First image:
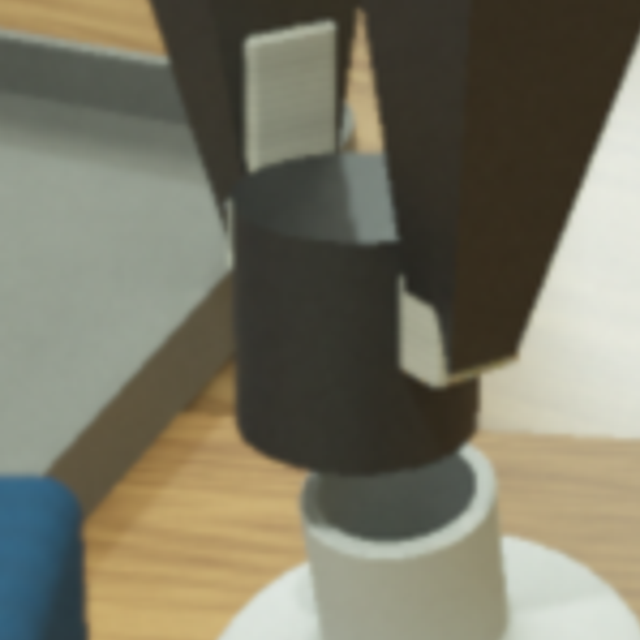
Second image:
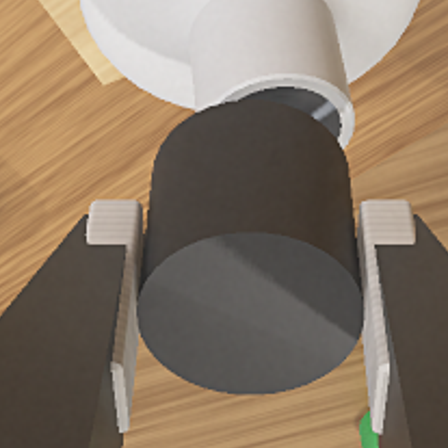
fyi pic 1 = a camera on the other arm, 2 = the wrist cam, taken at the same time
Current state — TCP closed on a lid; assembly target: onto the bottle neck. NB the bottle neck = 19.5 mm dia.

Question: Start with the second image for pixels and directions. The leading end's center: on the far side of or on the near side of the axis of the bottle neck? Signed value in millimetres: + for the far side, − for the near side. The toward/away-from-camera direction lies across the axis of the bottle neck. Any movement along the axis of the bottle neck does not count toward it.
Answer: 0.4
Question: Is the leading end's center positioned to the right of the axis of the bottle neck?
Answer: No
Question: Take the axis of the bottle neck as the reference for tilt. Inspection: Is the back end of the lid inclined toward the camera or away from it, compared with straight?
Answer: The back end is inclined 13° toward the camera.
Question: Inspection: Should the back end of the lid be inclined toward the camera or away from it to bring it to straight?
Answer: The back end should be inclined 13° away from the camera.
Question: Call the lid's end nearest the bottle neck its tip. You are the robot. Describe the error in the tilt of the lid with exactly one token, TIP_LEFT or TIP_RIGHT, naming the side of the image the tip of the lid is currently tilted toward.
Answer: TIP_RIGHT
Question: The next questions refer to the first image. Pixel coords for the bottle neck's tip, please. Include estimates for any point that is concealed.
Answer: [396, 489]
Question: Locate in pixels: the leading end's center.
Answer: [357, 422]
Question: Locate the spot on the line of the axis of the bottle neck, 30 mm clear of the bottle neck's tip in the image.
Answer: [361, 237]
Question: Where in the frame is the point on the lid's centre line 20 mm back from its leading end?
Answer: [356, 231]
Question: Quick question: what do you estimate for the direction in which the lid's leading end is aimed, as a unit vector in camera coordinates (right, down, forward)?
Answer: [-0.01, 0.91, 0.41]
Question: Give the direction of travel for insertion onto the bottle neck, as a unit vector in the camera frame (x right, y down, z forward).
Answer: [0.10, 0.80, 0.59]
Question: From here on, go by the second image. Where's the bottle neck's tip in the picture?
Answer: [277, 132]
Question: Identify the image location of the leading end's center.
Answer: [250, 181]
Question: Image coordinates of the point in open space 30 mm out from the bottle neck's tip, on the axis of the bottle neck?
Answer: [310, 337]
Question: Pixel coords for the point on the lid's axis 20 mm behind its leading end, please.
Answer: [250, 295]
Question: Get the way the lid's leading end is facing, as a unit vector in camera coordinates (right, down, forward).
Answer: [0.01, -0.66, 0.75]
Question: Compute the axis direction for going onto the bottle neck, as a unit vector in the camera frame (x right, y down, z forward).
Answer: [-0.10, -0.80, 0.59]
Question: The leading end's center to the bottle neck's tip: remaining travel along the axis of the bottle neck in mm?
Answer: 6.7 mm
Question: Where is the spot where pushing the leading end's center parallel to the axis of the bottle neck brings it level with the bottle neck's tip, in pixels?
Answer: [245, 140]
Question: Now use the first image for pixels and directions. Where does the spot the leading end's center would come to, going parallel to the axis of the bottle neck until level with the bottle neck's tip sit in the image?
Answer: [365, 474]
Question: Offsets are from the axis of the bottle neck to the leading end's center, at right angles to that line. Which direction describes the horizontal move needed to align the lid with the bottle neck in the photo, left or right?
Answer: Right
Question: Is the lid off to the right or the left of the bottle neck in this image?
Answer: The left
